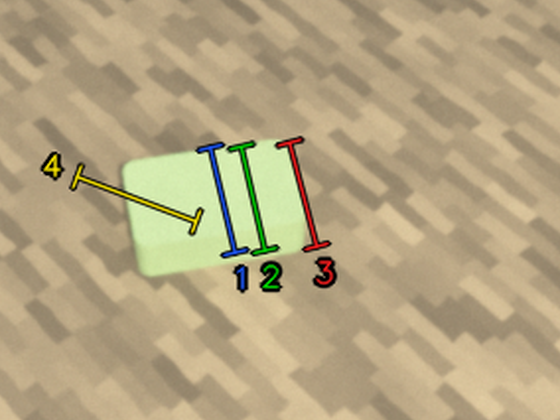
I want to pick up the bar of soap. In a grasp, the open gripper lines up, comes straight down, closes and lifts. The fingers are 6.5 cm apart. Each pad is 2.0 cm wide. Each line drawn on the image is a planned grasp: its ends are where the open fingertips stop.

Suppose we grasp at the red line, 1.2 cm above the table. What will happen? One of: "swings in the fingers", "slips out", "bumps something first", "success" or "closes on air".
success
